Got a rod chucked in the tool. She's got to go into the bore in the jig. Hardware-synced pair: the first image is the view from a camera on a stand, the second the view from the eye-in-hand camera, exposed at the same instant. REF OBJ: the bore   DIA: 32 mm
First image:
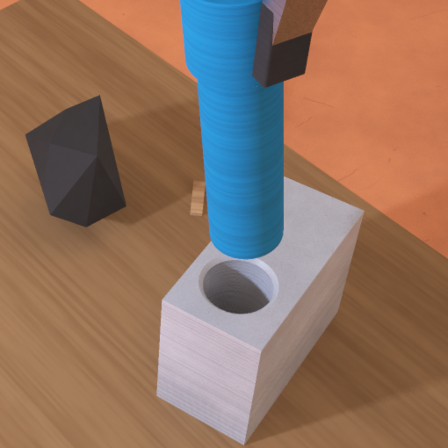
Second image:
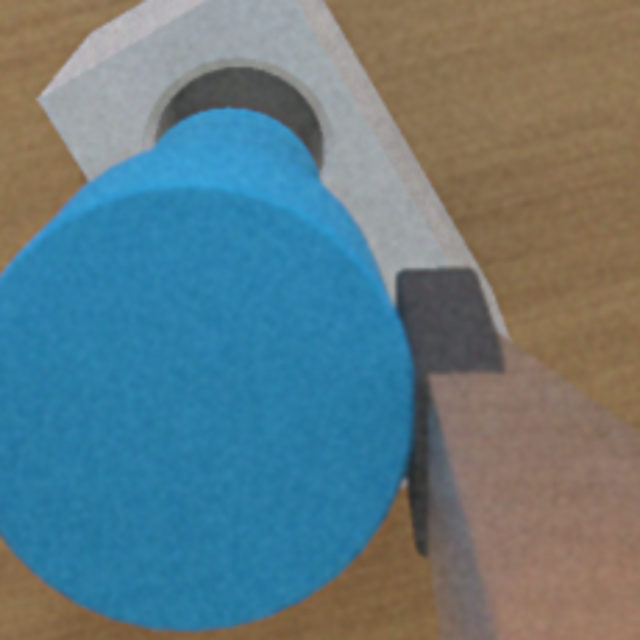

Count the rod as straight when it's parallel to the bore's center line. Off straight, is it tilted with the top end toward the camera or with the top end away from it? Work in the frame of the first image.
Top toward

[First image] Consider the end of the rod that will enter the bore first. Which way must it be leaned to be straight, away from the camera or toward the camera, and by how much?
Toward the camera, 3.5°

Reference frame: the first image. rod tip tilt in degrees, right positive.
6.5

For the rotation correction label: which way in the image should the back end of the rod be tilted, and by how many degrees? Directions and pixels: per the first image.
Right, 6.5°
